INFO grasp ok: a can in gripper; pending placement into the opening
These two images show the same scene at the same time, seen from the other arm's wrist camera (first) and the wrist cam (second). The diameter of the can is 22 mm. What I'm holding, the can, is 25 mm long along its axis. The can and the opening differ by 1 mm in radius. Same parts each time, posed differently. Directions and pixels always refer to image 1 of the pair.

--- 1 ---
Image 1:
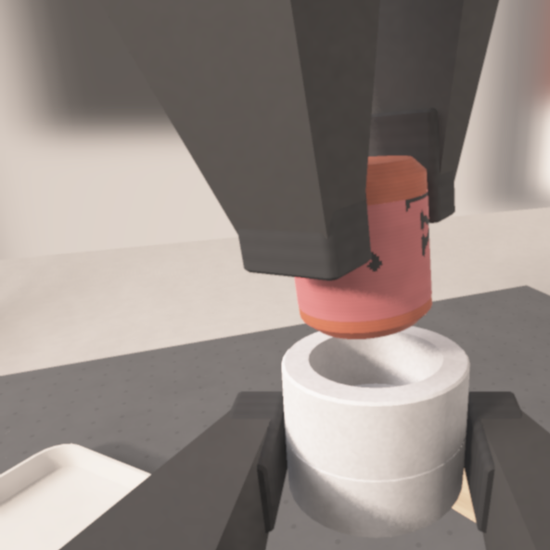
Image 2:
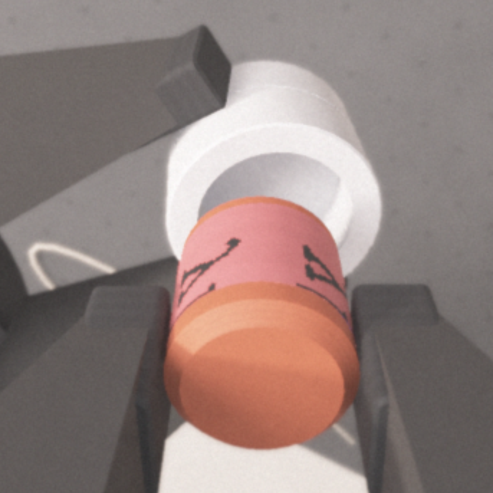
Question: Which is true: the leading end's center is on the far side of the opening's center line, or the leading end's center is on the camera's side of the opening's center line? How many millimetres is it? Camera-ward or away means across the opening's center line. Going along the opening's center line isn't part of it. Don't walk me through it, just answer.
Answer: camera's side, 3 mm
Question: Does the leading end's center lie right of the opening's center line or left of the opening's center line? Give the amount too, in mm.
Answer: left, 2 mm
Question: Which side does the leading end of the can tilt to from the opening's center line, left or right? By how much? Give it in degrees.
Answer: right, 5 degrees
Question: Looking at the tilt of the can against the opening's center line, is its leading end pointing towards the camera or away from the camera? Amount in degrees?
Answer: away, 3 degrees
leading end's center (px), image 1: (367, 315)
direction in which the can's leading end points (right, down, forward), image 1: [0.08, 0.95, 0.31]
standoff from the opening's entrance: 8 mm

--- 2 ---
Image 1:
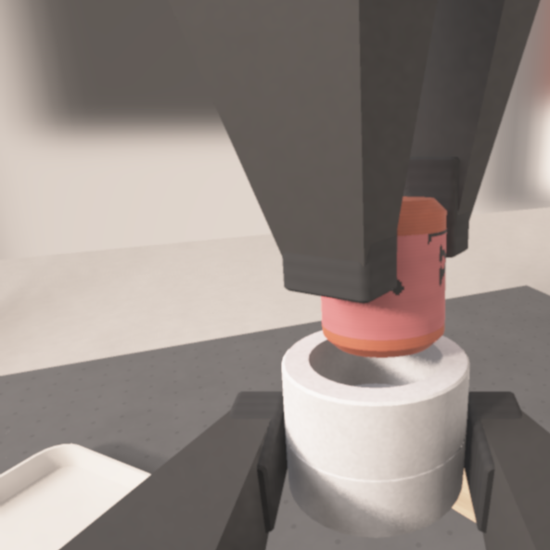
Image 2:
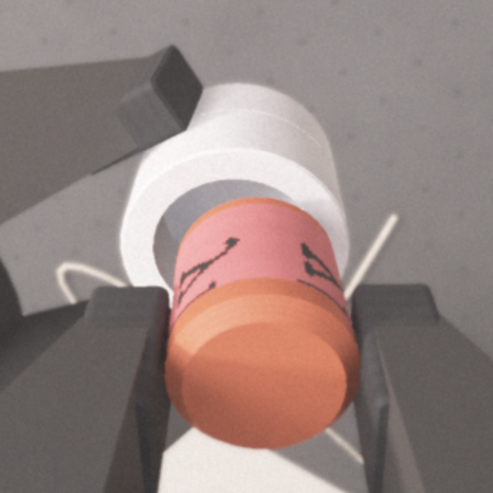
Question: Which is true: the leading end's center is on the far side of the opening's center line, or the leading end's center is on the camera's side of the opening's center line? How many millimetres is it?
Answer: far side, 3 mm
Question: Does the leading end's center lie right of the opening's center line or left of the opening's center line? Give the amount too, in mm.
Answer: right, 1 mm
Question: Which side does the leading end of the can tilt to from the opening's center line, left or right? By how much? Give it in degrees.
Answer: right, 1 degree
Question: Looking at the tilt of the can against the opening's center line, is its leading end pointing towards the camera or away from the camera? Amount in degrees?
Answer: towards, 3 degrees
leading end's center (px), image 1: (383, 339)
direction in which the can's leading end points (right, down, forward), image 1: [0.02, 0.98, 0.21]
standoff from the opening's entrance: 2 mm

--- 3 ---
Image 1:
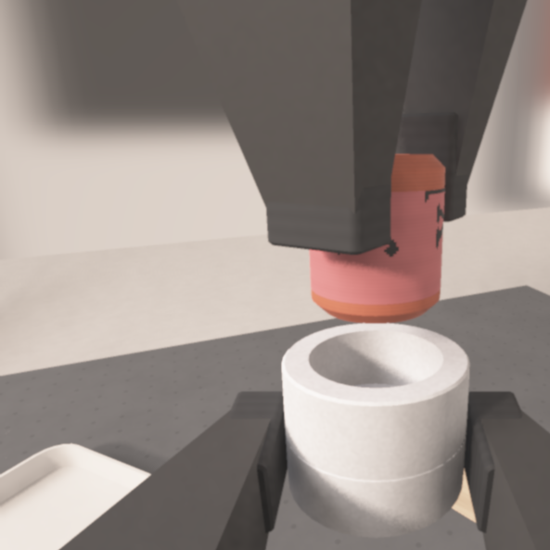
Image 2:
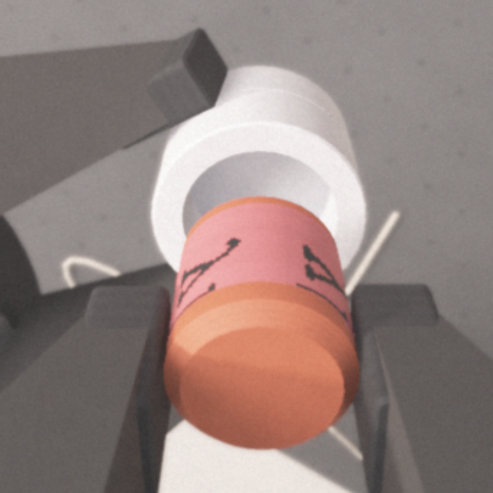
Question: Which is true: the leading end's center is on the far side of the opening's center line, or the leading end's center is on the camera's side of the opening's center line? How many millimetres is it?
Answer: 0 mm
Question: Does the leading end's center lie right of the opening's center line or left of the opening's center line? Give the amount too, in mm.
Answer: 0 mm
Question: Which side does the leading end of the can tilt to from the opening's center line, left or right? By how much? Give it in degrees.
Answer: 0 degrees
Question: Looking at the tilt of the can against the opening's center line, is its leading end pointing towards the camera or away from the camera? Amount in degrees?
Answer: 0 degrees
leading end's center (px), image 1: (375, 305)
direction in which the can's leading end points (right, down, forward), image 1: [0.00, 0.97, 0.26]
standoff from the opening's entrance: 9 mm

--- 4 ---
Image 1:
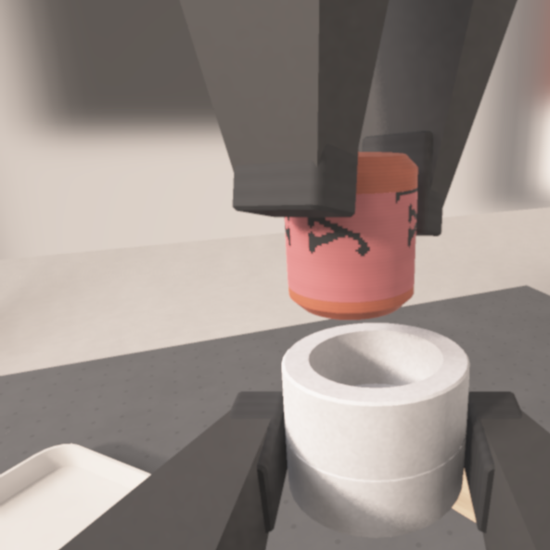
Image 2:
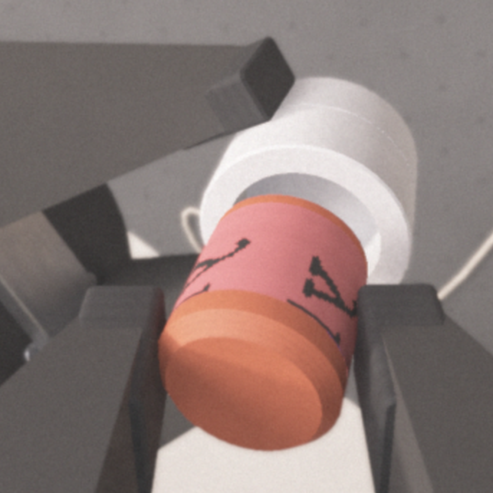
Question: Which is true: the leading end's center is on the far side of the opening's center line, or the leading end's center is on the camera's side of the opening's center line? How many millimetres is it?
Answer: far side, 3 mm
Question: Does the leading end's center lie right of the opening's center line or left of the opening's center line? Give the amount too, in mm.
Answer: left, 4 mm
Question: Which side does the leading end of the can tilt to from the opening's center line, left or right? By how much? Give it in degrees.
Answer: 0 degrees
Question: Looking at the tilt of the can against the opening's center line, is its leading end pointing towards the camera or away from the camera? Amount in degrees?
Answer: away, 2 degrees
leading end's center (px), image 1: (352, 300)
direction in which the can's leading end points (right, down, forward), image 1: [0.00, 0.95, 0.30]
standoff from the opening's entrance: 9 mm

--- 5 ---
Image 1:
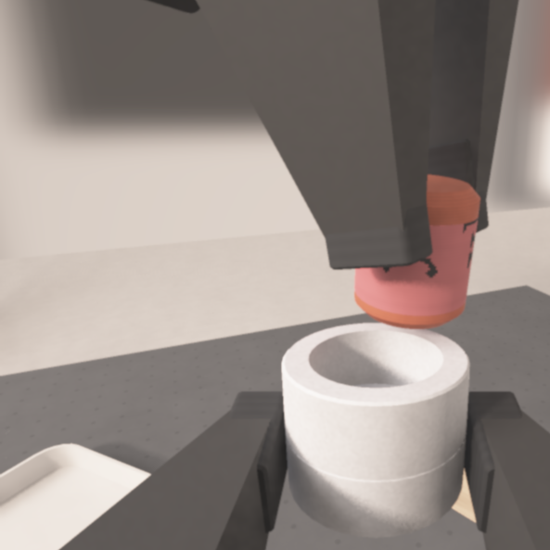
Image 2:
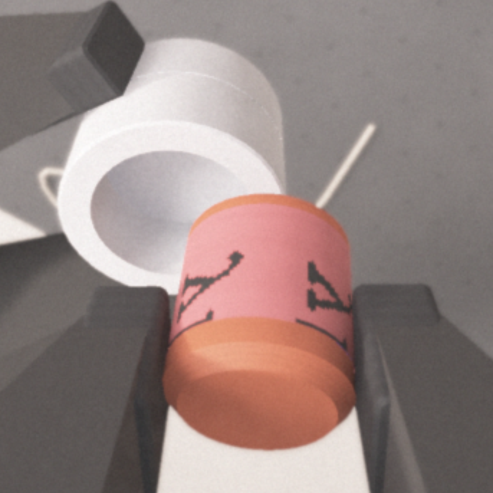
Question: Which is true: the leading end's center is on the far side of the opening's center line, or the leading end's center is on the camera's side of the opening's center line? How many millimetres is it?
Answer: far side, 12 mm
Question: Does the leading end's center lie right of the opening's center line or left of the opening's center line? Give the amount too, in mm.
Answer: right, 6 mm
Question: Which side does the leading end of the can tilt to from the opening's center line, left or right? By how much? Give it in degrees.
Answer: left, 4 degrees
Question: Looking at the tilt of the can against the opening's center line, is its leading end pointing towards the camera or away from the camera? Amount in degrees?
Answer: away, 7 degrees
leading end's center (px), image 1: (408, 307)
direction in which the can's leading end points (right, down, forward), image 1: [-0.06, 0.93, 0.37]
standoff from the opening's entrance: 5 mm

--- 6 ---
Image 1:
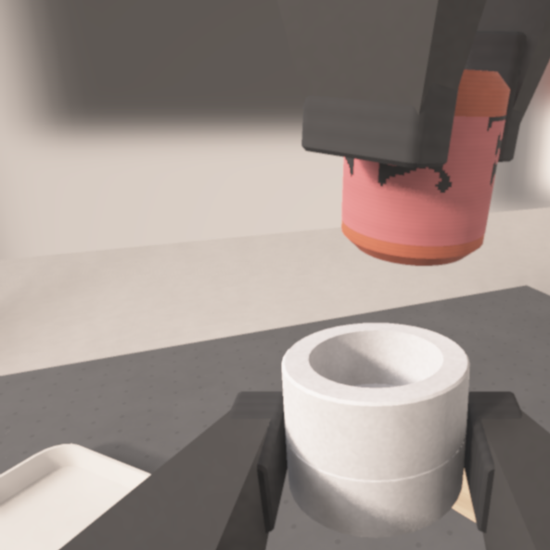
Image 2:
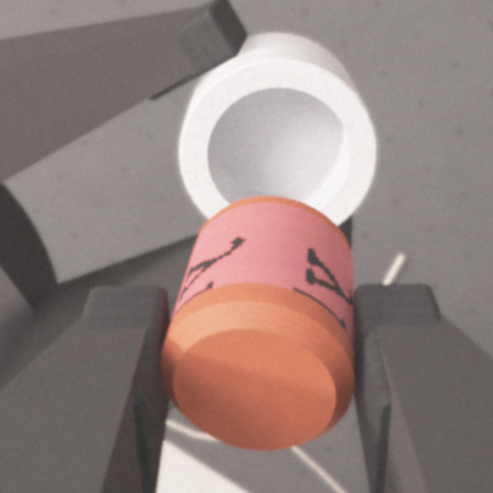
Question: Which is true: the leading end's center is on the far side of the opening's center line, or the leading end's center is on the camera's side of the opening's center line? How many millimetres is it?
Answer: camera's side, 4 mm
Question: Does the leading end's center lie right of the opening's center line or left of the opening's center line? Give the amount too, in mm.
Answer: right, 6 mm
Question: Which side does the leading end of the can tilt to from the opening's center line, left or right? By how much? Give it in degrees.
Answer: left, 4 degrees
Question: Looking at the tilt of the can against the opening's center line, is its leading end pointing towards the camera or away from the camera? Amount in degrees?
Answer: away, 10 degrees
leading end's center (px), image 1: (410, 243)
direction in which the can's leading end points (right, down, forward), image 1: [-0.07, 0.90, 0.42]
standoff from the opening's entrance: 21 mm
